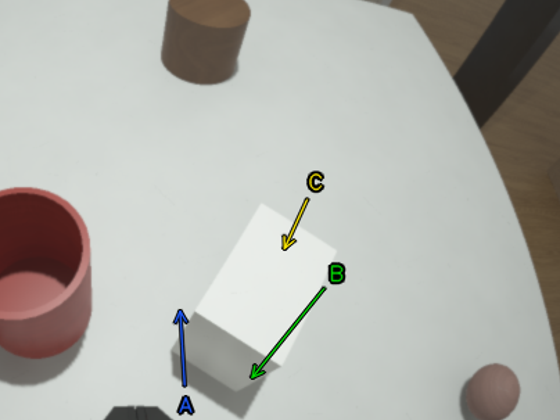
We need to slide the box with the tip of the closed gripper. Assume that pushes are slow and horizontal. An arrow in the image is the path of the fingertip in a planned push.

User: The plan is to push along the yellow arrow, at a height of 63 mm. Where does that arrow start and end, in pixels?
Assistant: From (307, 199) to (284, 248)

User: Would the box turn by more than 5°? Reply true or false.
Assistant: false
